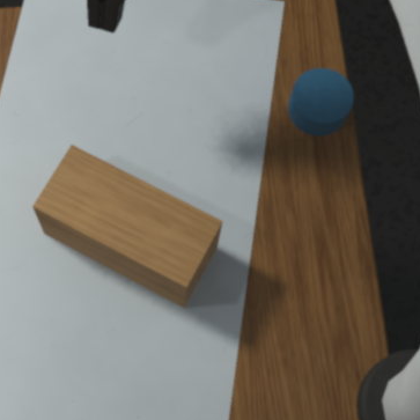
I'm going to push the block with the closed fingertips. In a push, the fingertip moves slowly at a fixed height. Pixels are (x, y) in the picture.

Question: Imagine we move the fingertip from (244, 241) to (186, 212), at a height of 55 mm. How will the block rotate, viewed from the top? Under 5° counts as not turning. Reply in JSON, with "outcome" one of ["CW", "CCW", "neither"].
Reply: {"outcome": "CCW"}
